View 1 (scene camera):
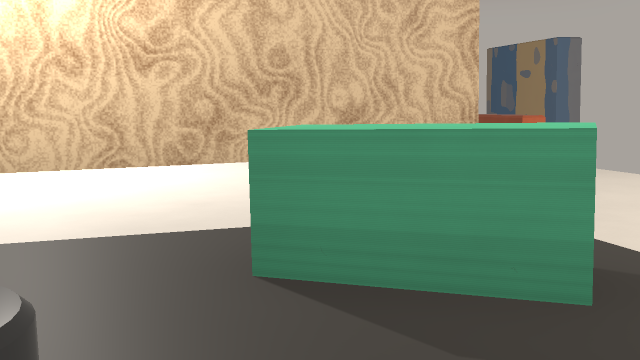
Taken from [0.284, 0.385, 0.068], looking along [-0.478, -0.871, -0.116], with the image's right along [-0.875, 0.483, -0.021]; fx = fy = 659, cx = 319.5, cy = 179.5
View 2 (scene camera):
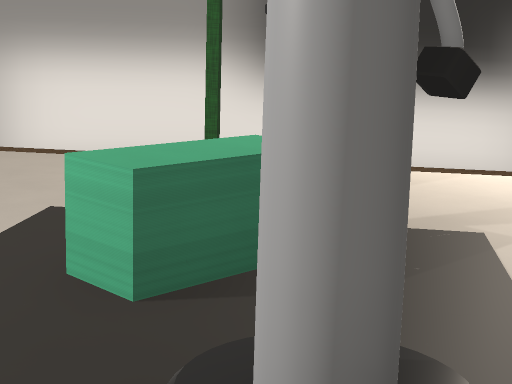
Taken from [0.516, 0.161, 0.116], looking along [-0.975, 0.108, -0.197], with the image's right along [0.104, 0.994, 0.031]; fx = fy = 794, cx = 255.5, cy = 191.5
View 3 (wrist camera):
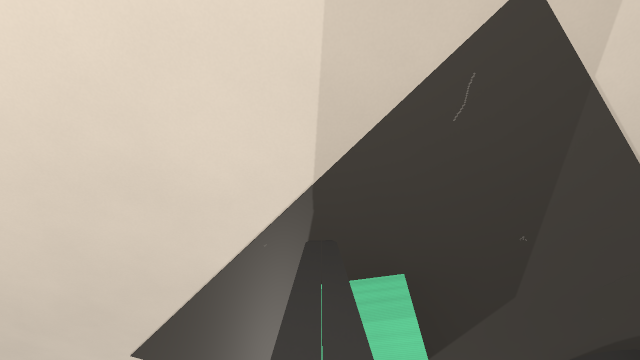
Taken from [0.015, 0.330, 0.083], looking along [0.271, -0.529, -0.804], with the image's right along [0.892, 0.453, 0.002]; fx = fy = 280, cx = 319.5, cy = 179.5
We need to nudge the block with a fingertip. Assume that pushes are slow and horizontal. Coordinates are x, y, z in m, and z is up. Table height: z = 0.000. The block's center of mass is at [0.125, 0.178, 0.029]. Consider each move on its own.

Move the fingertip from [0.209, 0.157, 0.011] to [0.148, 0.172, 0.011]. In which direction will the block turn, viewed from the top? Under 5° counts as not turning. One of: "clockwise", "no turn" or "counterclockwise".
clockwise

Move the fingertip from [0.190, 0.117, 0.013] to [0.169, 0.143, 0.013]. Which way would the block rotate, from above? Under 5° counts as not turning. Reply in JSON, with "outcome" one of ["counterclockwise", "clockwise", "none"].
{"outcome": "none"}

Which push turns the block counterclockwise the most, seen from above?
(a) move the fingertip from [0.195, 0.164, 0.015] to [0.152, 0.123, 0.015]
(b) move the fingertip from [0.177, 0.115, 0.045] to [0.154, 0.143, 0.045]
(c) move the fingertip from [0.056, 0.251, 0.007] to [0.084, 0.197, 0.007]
(c)

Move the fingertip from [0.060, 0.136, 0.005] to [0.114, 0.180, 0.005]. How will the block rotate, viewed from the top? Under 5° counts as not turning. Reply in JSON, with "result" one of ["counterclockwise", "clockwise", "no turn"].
{"result": "clockwise"}

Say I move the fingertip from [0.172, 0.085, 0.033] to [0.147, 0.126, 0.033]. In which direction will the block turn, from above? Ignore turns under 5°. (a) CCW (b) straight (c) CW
b

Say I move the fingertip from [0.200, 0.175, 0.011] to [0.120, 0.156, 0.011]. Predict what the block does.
It slides, and turns clockwise by about 40° (seen from above).

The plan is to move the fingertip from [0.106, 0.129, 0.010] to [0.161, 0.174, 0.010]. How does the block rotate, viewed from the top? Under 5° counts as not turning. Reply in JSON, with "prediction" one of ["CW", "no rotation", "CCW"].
{"prediction": "CCW"}

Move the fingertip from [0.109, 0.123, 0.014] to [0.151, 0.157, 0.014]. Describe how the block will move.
It slides, and turns counterclockwise by about 35° (seen from above).

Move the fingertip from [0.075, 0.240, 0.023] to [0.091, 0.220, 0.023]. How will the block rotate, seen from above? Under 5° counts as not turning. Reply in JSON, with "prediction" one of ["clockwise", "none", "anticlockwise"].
{"prediction": "none"}
